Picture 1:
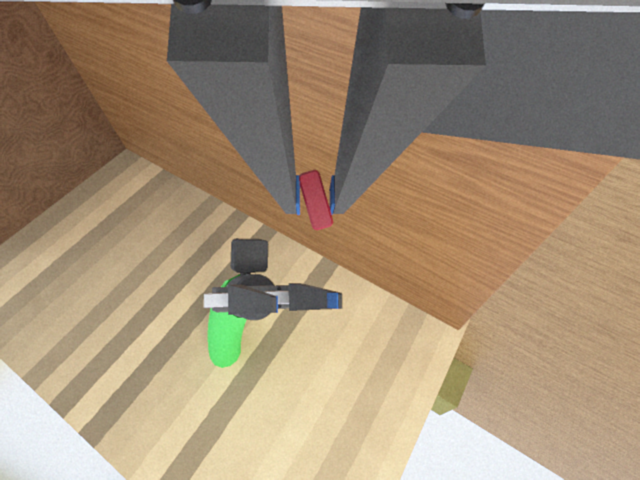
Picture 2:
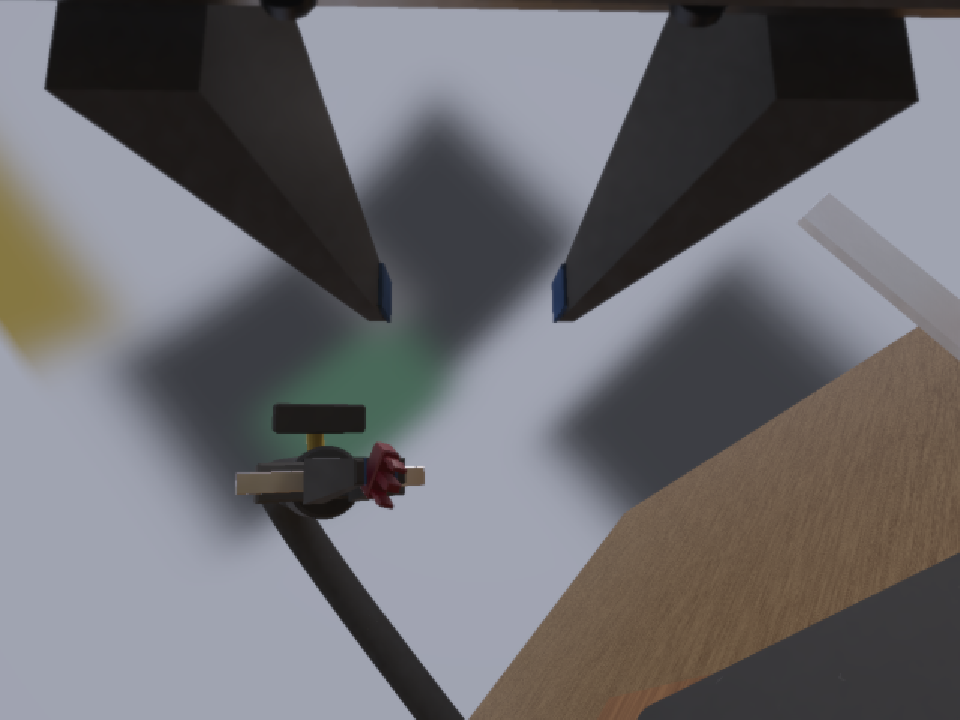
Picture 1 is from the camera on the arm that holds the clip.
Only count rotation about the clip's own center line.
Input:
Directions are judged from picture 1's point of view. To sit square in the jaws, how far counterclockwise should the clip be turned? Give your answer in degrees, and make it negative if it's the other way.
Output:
-16
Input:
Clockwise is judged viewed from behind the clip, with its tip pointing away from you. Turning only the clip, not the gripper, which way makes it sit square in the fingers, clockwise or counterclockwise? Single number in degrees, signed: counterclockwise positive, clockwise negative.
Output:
-16
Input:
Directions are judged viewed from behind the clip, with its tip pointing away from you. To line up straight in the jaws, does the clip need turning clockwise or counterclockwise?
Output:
Clockwise
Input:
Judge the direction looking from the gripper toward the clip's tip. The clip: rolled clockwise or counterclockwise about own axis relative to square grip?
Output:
Counterclockwise
